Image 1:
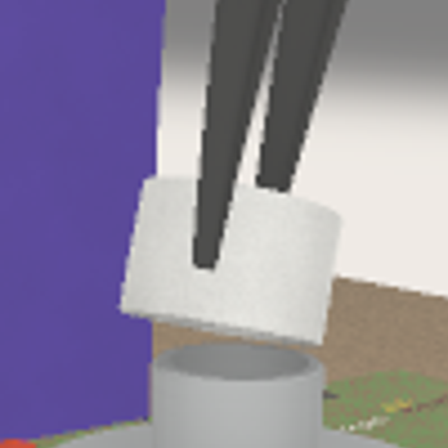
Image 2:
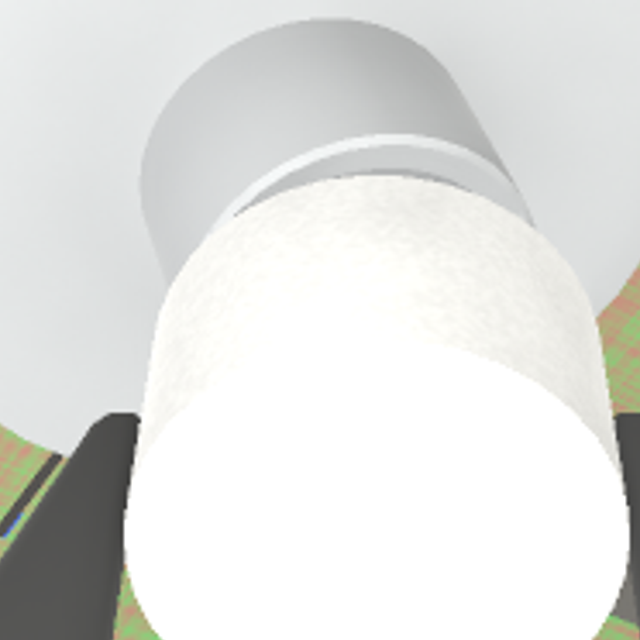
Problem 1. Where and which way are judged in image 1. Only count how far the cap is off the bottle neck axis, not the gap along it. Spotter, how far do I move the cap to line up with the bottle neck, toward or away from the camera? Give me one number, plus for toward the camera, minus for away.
+1.3 mm
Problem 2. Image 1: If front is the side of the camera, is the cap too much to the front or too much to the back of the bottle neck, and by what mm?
Too much to the back, 1.3 mm.
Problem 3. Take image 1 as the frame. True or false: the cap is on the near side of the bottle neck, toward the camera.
False
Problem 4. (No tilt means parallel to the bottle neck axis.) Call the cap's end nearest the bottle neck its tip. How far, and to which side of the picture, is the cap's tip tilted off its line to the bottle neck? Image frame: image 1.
8.2° to the left
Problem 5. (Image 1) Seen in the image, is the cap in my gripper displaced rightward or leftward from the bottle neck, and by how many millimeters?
Leftward, 3.5 mm
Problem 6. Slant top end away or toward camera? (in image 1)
toward
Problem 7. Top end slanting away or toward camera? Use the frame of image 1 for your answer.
away
